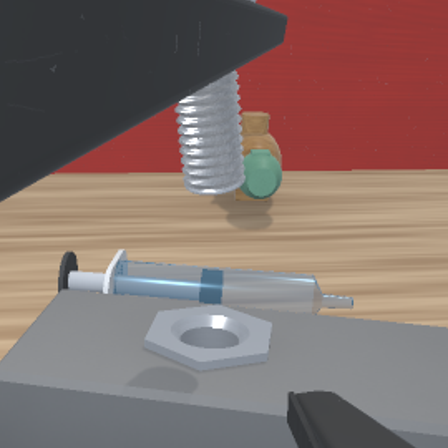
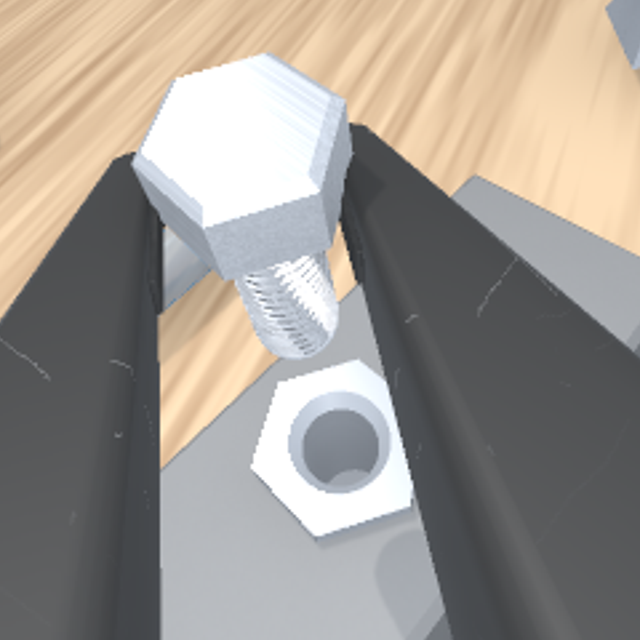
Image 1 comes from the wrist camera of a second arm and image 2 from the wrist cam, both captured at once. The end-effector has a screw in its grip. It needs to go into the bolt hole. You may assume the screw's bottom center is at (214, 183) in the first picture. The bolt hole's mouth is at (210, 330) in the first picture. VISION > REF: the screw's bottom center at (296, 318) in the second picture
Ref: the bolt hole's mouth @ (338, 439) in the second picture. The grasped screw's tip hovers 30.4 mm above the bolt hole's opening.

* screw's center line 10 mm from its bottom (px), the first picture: (210, 132)
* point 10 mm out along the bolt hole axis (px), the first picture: (212, 286)
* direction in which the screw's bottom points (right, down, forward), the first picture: [0.13, 0.83, 0.54]
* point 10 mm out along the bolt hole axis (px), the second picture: (330, 404)
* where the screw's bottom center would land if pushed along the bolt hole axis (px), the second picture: (327, 437)
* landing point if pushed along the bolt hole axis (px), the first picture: (206, 327)
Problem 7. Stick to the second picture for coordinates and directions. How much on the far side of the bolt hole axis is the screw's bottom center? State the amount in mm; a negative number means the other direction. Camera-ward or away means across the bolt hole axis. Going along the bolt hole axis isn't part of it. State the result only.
0.7
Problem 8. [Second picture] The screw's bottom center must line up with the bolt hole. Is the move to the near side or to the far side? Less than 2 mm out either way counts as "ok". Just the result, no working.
ok
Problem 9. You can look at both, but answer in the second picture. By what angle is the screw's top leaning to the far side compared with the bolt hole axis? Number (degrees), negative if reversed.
-11
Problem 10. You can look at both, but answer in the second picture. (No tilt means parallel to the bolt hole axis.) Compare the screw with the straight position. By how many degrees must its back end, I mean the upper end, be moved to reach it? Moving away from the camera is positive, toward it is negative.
+11°
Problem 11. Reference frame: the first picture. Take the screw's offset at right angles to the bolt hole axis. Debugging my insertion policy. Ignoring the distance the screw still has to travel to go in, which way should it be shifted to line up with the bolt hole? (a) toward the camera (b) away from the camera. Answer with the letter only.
a
